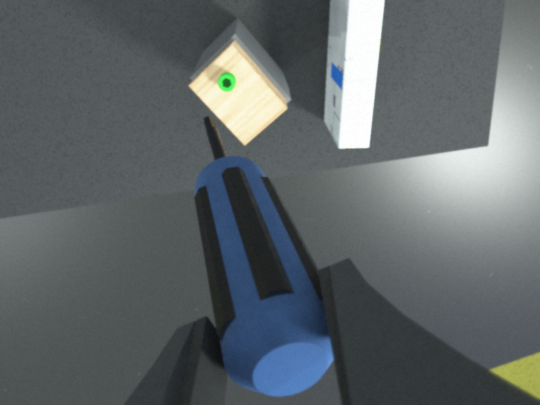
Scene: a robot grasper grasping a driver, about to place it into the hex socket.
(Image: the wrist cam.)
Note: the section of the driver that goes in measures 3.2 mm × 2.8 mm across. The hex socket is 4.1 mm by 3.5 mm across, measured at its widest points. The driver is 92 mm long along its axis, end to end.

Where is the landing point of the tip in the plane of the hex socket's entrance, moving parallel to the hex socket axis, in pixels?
[222, 93]
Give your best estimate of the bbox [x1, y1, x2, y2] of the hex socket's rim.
[221, 78, 231, 88]
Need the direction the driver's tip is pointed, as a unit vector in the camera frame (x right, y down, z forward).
[-0.23, -0.49, 0.84]
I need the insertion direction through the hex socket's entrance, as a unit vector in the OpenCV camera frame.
[0.00, -0.42, 0.91]
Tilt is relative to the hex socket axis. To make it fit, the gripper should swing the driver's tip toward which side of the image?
Right
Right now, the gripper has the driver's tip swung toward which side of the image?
Left
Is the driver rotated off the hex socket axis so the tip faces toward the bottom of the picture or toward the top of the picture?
up
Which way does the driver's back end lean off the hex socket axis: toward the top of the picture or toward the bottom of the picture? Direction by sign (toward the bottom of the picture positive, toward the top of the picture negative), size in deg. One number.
+5
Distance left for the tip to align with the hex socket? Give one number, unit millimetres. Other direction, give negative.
-1.7
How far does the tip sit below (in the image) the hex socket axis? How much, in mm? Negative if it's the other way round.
+3.9
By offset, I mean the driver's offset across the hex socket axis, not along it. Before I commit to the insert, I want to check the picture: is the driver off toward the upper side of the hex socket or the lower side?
It's off toward the lower side in the picture.
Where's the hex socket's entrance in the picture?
[226, 83]
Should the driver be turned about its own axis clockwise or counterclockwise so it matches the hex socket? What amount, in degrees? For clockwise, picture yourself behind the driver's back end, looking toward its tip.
Can't tell exactly from this view: somewhere between 1 deg clockwise and 28 deg counterclockwise. A closer look or another angle would help.
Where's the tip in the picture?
[208, 120]
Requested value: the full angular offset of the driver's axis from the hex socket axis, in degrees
14
